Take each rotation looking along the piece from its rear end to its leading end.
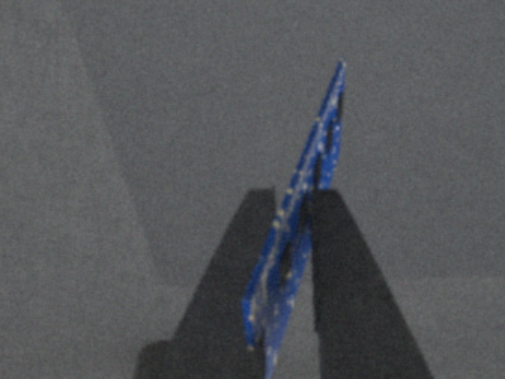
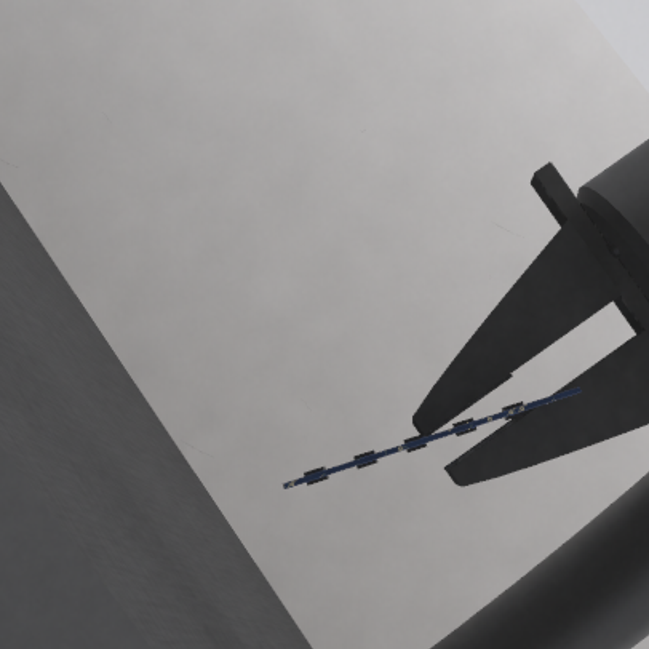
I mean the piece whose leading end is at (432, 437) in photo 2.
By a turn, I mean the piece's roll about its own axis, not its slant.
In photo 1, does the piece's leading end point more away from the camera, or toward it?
Toward
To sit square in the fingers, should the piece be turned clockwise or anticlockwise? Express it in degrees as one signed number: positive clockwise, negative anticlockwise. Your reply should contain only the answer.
17
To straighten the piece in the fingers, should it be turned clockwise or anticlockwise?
Clockwise
